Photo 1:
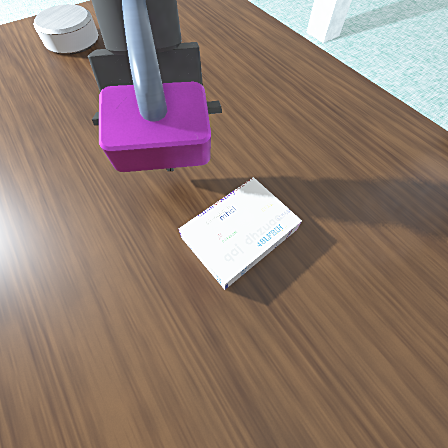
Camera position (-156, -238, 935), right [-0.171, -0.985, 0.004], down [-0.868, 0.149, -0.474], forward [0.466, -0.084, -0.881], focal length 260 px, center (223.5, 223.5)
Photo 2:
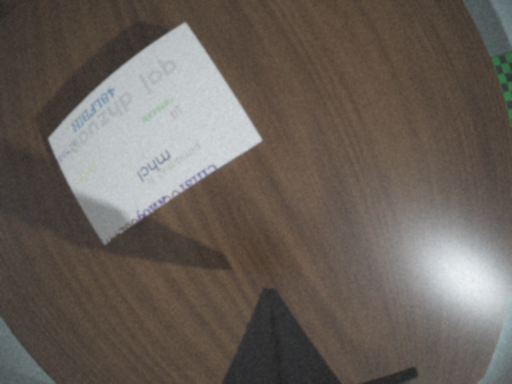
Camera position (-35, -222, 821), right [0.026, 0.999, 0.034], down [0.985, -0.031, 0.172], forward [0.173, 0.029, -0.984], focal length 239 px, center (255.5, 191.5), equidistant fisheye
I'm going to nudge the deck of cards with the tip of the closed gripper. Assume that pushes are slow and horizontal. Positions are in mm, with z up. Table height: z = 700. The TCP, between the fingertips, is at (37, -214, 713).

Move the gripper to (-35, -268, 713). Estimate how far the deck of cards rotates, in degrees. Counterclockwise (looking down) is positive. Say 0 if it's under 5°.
0
